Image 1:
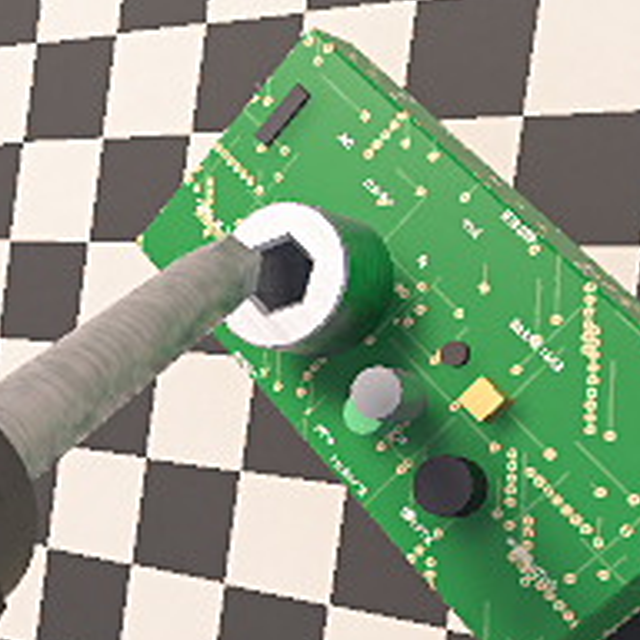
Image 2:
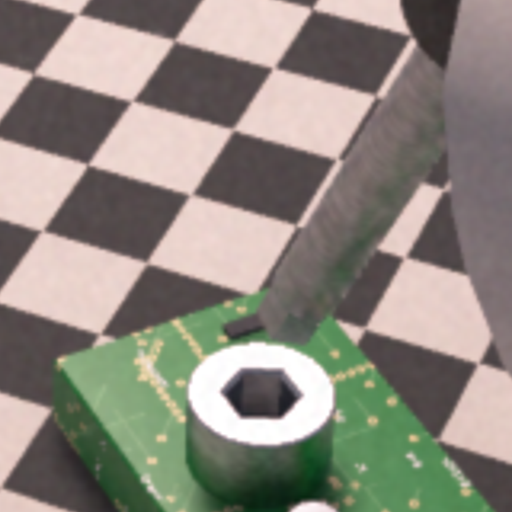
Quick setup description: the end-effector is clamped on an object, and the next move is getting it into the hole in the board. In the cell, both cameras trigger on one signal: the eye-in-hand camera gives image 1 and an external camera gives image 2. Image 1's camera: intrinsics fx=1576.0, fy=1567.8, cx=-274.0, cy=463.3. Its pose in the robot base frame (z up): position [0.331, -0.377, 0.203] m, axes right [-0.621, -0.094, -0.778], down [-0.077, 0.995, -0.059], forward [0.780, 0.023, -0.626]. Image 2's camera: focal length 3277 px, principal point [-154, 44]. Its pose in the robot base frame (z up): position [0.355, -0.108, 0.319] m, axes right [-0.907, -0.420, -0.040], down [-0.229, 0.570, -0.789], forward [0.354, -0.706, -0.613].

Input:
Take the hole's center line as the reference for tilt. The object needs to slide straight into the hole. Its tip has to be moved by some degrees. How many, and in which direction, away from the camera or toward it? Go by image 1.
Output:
23 degrees, toward the camera.
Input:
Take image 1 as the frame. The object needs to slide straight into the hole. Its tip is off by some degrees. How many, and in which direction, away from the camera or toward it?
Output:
23 degrees, away from the camera.
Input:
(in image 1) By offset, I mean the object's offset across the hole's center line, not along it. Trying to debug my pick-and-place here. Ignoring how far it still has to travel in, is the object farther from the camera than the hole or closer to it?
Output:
Closer
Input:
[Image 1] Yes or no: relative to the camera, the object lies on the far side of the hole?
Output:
No
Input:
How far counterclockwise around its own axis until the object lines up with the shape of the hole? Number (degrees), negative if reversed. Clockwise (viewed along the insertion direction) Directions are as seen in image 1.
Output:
-1
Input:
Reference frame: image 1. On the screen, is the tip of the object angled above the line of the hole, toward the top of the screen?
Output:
Yes
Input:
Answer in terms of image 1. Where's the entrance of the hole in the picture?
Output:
[277, 275]
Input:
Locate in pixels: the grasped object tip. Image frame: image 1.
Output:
[228, 268]
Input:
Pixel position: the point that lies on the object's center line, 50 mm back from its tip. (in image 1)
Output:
[86, 376]
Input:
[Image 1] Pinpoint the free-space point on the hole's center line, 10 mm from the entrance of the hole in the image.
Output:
[231, 264]
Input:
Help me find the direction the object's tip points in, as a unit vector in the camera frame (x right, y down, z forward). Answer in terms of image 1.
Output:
[0.52, -0.30, 0.80]
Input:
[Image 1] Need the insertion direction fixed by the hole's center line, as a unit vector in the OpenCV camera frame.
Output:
[0.78, 0.06, 0.63]
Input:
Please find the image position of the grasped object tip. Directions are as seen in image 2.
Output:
[289, 316]
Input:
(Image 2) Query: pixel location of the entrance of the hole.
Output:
[261, 393]
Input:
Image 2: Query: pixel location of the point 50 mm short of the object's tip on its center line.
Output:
[394, 154]
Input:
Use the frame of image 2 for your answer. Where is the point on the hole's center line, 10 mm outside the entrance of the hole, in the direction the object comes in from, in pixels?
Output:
[264, 336]
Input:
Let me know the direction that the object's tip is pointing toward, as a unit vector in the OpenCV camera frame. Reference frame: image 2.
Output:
[-0.11, 0.44, 0.89]
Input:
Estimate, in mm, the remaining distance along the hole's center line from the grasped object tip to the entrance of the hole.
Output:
15.8 mm
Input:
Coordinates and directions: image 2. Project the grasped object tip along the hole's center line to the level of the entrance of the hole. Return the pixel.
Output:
[283, 407]
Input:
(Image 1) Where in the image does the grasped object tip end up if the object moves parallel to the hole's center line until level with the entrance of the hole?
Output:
[300, 285]
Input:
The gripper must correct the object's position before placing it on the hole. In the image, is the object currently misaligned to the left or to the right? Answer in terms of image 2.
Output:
To the right
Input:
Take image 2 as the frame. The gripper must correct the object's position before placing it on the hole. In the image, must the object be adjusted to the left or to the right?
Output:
To the left
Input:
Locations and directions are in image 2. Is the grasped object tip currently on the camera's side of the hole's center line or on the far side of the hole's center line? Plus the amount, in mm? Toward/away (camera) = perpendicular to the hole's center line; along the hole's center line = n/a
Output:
camera's side, 2.4 mm
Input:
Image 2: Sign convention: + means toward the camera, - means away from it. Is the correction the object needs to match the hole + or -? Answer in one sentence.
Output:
The correction is -.
